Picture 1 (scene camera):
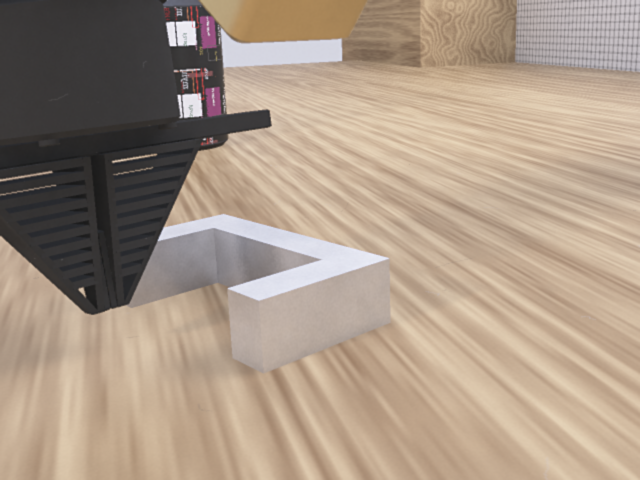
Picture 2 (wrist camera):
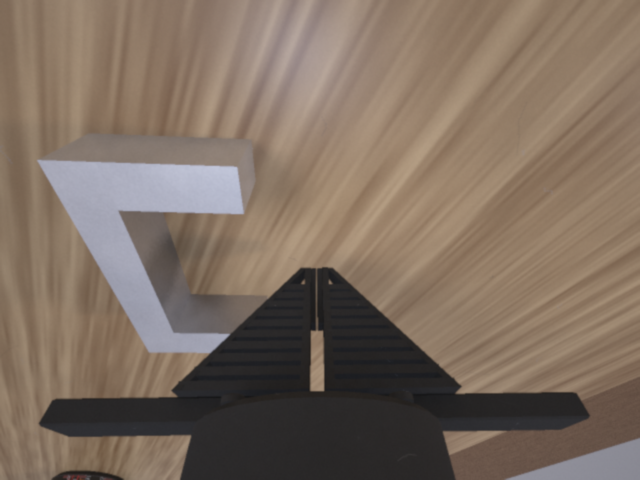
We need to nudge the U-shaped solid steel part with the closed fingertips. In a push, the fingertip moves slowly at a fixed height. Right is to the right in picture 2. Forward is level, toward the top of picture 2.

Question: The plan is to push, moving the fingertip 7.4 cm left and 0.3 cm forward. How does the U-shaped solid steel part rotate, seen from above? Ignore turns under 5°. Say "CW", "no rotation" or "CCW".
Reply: no rotation

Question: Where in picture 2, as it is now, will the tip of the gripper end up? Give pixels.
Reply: (113, 267)

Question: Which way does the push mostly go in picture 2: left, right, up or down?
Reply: left

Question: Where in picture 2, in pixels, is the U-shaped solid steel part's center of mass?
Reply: (174, 262)
